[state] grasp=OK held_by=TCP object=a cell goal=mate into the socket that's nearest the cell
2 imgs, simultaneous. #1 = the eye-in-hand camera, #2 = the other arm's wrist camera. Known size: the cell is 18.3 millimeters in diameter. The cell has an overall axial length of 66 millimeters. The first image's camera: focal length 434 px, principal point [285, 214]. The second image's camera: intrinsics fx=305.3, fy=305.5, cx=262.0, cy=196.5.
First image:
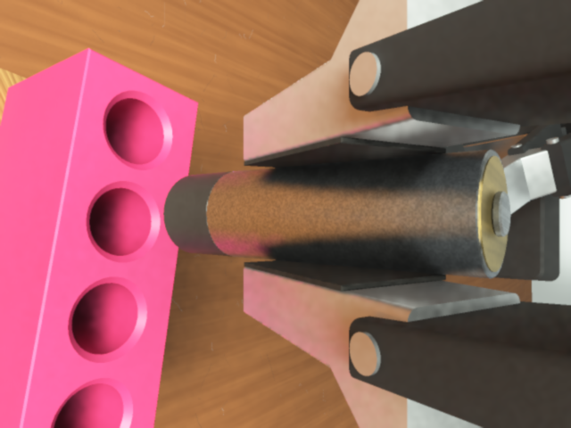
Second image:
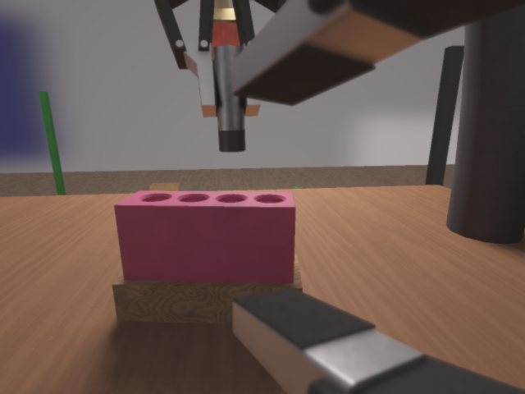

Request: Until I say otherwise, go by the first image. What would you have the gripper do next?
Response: Shift the cell 0.0017 m down in the image and 0.0025 m farther from the camera. Then slide it straight in.
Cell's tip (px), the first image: [195, 214]
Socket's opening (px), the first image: [125, 221]
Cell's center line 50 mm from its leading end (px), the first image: [396, 214]
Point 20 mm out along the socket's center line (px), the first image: [169, 221]
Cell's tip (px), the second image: [232, 150]
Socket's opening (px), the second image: [231, 198]
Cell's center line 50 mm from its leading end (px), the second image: [229, 73]
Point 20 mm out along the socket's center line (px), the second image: [230, 170]
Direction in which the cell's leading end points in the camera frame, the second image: [0.02, 0.96, 0.26]
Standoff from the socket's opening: 0.0330 m
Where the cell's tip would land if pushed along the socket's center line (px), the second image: [233, 197]
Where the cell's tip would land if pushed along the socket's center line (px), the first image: [117, 215]
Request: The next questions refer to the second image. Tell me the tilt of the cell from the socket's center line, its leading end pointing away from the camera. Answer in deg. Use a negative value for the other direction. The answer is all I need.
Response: 0
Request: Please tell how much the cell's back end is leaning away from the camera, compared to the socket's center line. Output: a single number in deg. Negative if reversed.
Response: 0
